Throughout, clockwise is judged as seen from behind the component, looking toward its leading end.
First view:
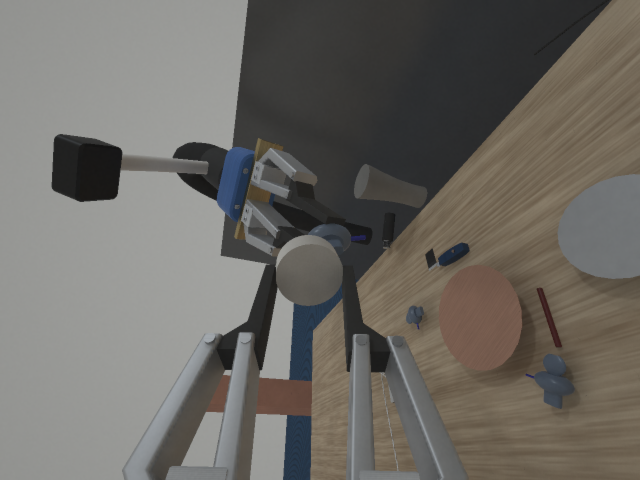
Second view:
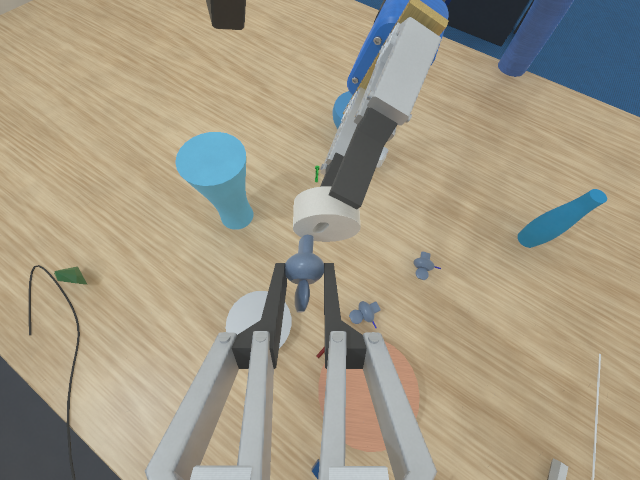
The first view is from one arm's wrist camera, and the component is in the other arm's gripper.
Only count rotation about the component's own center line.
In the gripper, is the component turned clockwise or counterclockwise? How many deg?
clockwise, 22°
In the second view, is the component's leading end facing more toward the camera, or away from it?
away
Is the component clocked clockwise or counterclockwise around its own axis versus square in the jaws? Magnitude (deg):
clockwise, 22°
